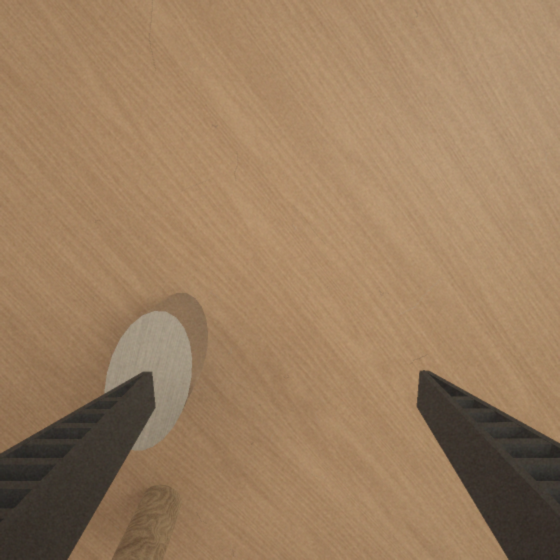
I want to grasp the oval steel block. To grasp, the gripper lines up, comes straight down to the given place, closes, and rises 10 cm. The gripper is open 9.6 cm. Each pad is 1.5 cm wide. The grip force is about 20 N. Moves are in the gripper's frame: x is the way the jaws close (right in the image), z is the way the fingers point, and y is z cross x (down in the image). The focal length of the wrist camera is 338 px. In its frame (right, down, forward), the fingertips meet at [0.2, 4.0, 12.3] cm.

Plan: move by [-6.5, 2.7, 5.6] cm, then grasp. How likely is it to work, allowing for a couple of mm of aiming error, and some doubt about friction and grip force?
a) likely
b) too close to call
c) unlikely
a

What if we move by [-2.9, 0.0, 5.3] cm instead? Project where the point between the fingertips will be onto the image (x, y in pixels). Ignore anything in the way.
[228, 336]

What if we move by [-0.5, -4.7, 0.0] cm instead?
[269, 260]

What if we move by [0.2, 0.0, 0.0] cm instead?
[291, 389]

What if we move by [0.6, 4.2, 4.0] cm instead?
[296, 423]

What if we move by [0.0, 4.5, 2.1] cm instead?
[285, 455]

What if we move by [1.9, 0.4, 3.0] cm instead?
[327, 363]
